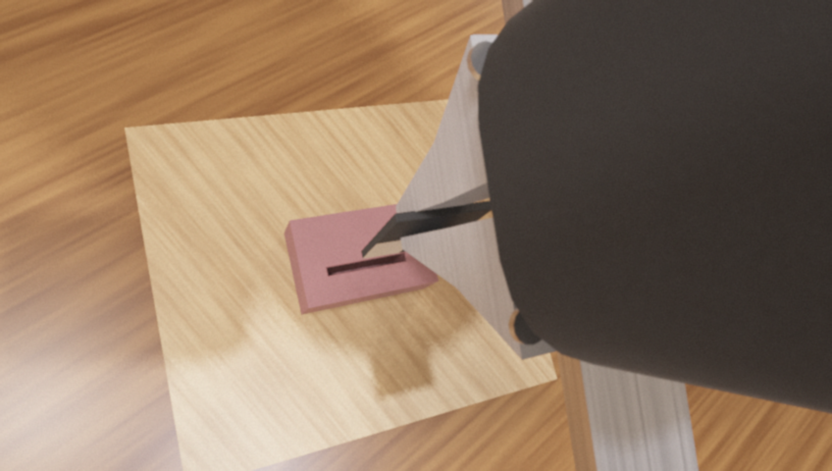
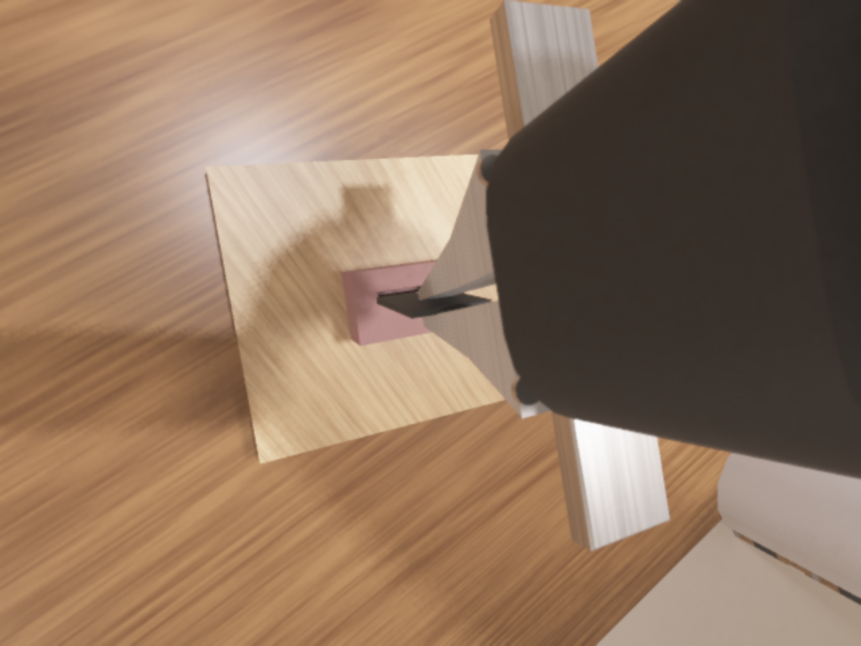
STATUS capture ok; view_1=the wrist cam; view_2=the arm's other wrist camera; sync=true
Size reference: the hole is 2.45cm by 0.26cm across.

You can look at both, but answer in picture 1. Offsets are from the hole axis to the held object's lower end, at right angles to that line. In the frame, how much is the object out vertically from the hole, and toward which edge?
1 mm, toward the top edge
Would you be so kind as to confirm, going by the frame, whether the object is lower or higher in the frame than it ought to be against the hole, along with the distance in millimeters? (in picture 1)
Higher, 1 mm
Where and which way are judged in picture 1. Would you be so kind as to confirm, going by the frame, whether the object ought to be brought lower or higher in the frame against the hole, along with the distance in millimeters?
Lower, 1 mm
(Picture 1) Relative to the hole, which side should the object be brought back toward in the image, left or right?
Left
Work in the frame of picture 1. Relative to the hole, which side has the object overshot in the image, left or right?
Right
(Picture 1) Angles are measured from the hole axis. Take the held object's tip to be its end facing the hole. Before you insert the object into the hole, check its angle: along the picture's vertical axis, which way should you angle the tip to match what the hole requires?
Up
